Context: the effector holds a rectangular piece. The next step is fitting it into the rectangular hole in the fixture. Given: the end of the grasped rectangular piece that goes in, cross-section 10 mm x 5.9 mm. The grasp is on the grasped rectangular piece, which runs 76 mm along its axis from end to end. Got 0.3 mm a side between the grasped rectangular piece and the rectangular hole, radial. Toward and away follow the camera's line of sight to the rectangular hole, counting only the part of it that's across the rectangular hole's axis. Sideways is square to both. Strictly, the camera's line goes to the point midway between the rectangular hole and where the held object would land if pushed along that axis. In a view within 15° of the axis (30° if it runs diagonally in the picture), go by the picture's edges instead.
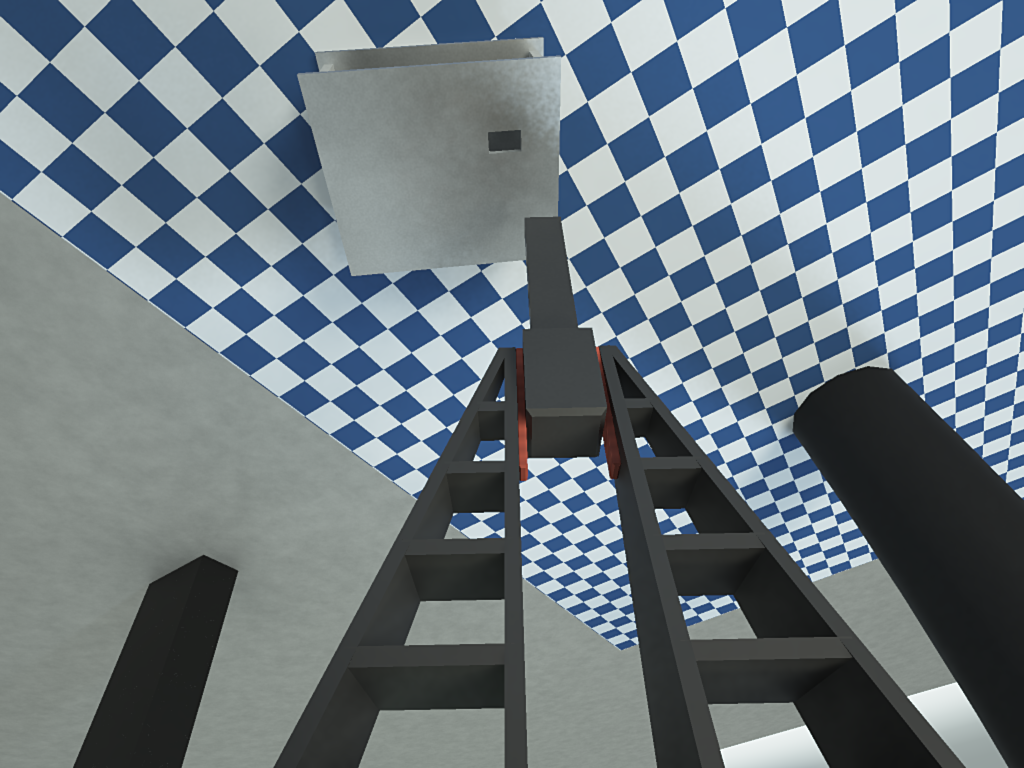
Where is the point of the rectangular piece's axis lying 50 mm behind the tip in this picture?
(554, 342)

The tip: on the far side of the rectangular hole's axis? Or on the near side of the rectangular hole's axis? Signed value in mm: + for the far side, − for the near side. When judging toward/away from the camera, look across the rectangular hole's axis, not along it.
+12.8

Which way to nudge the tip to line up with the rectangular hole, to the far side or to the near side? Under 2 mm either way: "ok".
Near side

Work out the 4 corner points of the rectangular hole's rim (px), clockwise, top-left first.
(487, 132), (521, 129), (521, 151), (489, 153)

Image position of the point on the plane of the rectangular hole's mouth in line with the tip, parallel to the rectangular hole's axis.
(524, 176)

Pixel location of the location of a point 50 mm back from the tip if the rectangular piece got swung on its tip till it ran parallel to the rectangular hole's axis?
(580, 329)

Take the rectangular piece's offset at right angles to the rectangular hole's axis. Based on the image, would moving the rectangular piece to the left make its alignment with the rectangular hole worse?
No

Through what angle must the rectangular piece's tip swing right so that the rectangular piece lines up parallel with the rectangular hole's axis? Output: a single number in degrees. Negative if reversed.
-7

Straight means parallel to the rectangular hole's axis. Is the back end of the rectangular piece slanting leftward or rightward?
It slants leftward.

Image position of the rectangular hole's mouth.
(504, 141)

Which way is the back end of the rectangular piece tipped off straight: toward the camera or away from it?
The back end is tipped away from the camera.

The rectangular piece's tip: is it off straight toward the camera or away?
Toward, by 2°.

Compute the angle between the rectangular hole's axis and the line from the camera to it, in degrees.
18 degrees
